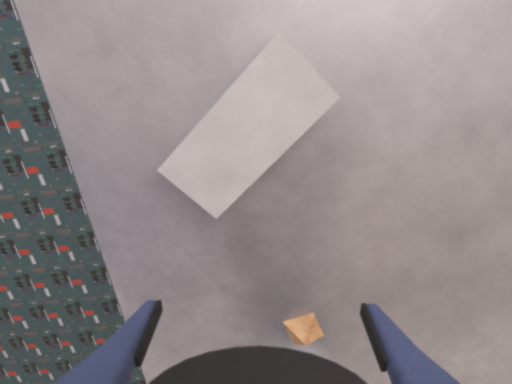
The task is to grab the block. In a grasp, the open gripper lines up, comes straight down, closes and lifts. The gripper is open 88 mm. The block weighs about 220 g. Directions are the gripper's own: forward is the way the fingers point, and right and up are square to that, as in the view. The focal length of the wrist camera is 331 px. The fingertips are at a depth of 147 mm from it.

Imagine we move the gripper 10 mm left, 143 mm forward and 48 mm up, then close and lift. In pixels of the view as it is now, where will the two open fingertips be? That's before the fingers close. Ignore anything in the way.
(194, 129) and (305, 130)

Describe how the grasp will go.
A finger hits the block on the way in.

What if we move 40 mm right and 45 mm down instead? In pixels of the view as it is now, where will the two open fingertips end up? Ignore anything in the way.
(252, 377) and (430, 380)
